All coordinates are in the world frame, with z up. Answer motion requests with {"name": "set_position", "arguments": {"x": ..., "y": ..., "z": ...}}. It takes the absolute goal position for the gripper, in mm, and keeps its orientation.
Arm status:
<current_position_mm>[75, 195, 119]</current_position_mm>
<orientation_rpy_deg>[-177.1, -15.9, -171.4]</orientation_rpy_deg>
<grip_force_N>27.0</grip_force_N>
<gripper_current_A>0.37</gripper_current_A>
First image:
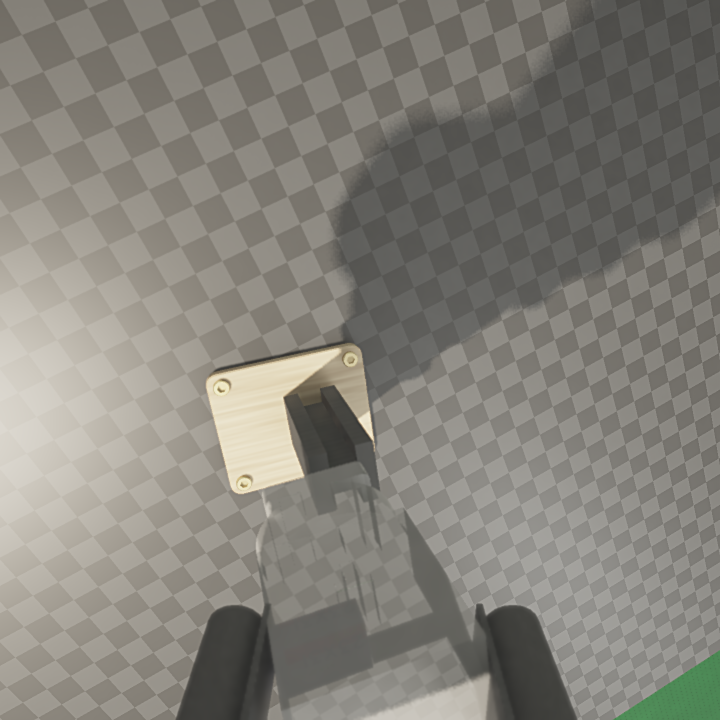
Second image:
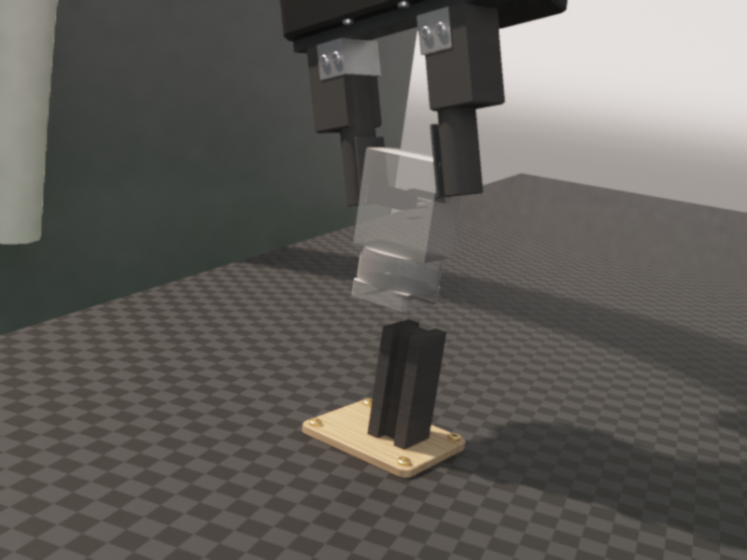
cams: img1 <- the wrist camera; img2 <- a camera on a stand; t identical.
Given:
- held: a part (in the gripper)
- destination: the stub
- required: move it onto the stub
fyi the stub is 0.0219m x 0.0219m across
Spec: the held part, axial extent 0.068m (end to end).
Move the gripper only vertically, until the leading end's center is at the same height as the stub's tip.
{"name": "set_position", "arguments": {"x": 75, "y": 195, "z": 107}}
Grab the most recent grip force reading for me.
27.0 N
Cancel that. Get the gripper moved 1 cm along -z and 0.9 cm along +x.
{"name": "set_position", "arguments": {"x": 84, "y": 195, "z": 109}}
